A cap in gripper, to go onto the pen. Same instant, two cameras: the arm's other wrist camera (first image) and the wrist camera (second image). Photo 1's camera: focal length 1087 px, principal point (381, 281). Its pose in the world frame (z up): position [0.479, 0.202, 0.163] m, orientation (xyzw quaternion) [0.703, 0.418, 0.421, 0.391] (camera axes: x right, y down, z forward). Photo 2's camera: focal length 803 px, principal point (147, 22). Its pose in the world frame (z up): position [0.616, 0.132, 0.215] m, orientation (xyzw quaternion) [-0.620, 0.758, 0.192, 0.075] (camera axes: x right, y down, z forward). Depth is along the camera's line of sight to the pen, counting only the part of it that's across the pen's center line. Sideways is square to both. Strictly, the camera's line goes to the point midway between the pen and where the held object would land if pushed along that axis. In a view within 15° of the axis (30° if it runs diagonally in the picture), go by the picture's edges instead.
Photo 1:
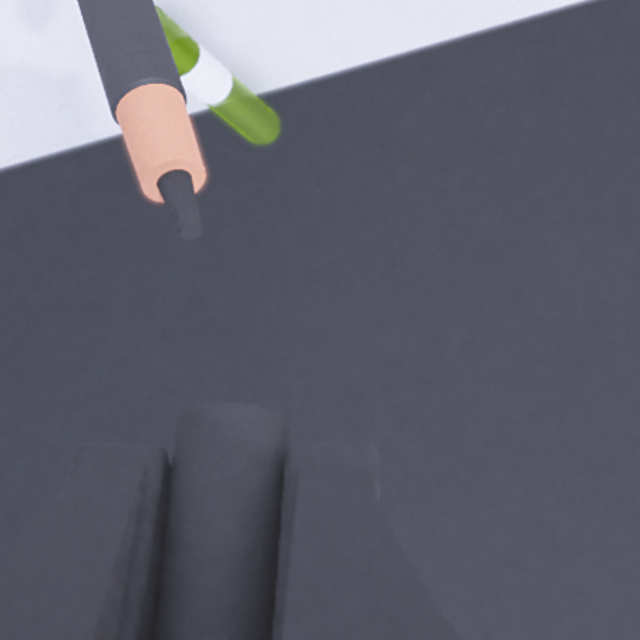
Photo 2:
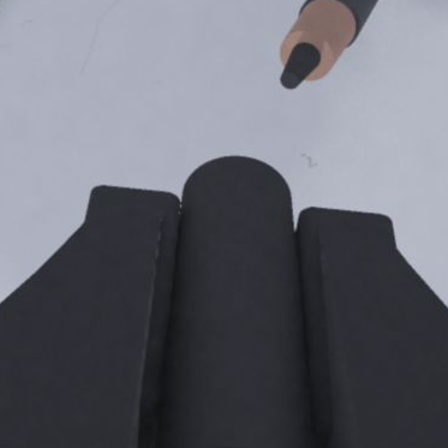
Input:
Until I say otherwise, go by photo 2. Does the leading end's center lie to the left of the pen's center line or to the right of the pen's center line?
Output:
Right
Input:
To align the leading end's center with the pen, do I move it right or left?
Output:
Left
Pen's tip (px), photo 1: (191, 233)
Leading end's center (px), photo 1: (233, 426)
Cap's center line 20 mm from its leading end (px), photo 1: (218, 616)
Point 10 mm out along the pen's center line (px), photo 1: (213, 300)
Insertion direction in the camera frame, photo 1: [-0.34, -0.79, 0.51]
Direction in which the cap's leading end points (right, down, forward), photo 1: [0.00, -0.83, 0.55]
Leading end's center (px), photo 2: (236, 199)
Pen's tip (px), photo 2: (289, 80)
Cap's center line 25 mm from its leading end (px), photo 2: (235, 392)
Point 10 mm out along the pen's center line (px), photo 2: (266, 114)
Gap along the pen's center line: 26.7 mm
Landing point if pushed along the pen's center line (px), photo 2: (303, 92)
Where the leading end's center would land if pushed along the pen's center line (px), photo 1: (172, 232)
